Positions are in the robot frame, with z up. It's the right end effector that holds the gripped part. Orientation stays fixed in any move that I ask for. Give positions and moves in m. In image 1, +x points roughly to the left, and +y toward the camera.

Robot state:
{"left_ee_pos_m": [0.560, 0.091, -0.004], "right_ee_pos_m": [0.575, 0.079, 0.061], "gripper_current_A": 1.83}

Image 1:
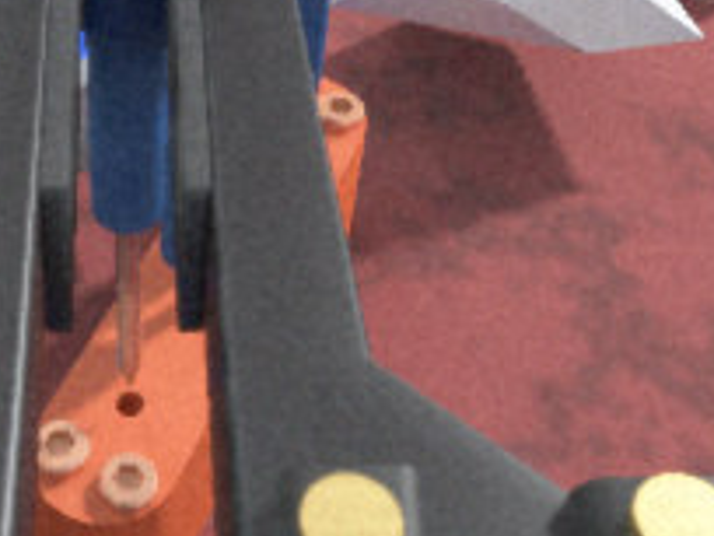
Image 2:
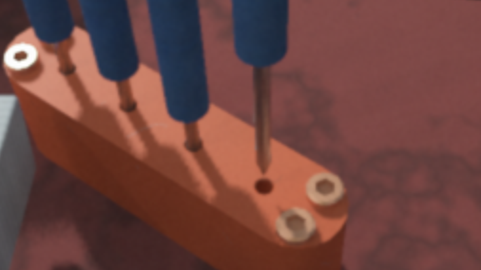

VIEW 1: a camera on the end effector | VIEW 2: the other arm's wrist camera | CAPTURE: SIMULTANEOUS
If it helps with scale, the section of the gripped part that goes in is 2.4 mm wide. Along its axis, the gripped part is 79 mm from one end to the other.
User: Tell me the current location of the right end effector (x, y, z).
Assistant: [0.575, 0.079, 0.061]

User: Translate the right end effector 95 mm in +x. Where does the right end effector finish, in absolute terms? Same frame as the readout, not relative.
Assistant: [0.670, 0.079, 0.061]

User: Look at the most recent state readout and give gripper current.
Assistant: 1.83 A
